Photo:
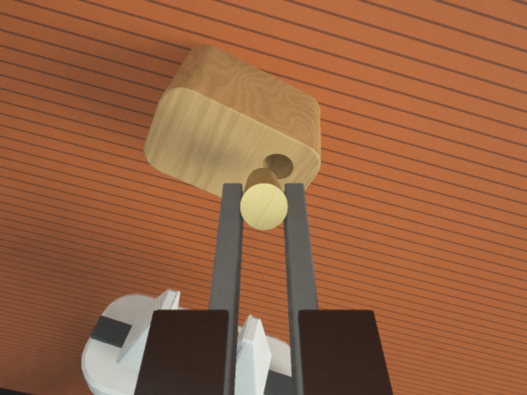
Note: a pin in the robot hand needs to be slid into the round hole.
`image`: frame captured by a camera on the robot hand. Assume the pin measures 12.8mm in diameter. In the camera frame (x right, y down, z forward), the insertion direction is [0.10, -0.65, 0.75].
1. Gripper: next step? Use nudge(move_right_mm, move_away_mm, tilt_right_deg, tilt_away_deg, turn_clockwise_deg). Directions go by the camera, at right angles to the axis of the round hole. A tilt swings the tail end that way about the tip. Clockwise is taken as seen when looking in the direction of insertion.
nudge(5.4, -1.1, -2, 33, 0)
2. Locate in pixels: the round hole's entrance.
[277, 166]
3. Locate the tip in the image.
[262, 183]
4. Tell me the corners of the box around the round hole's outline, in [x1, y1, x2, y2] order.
[261, 153, 293, 179]
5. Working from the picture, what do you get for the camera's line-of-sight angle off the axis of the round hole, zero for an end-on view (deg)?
36.9°
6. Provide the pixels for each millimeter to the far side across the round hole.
1.9
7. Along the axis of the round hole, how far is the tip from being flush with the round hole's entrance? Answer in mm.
11.2 mm
